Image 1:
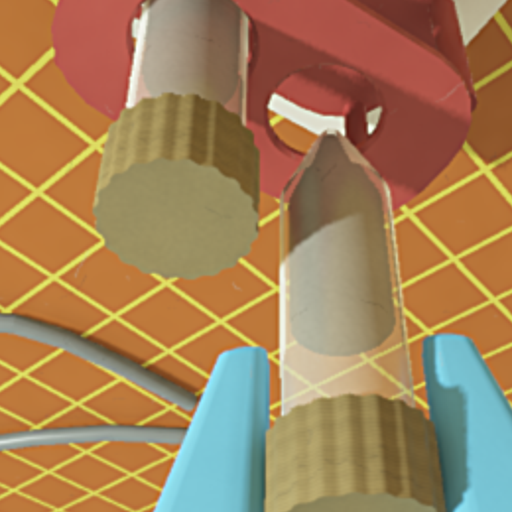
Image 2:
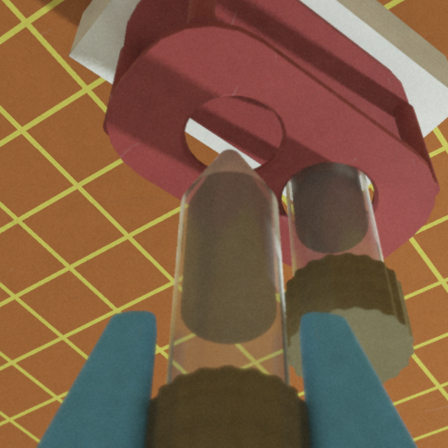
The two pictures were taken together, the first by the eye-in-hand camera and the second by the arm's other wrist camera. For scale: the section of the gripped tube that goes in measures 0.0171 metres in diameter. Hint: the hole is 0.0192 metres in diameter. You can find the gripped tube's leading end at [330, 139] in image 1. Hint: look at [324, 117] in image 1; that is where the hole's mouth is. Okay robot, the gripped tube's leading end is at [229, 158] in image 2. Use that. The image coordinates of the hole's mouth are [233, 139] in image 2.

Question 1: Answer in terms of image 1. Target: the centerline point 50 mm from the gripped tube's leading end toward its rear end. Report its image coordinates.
[346, 387]
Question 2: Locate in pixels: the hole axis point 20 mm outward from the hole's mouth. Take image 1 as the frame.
[329, 198]
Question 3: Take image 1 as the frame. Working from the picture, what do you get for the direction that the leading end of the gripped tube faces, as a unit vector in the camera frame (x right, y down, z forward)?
[0.00, -0.81, 0.59]
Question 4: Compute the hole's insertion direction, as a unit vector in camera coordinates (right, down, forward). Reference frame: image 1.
[0.00, -0.81, 0.59]
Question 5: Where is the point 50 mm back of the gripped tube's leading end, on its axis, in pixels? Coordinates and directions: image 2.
[228, 367]
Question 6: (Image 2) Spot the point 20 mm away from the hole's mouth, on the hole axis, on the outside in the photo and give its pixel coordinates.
[233, 204]
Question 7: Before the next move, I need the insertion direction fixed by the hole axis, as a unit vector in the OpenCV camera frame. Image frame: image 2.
[0.01, -0.60, 0.80]
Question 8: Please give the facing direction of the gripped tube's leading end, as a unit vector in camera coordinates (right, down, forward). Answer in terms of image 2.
[0.01, -0.60, 0.80]
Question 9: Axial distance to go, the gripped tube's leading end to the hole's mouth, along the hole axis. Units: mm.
6.1 mm
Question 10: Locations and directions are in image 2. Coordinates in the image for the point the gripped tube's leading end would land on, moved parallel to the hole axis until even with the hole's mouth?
[229, 139]
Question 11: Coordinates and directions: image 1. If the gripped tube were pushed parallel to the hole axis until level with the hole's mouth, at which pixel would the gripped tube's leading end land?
[329, 116]
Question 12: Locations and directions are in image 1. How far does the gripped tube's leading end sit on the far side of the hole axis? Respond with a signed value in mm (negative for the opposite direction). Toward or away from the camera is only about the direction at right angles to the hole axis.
-0.2
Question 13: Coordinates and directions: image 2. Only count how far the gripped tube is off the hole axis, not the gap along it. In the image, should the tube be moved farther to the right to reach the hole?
Yes
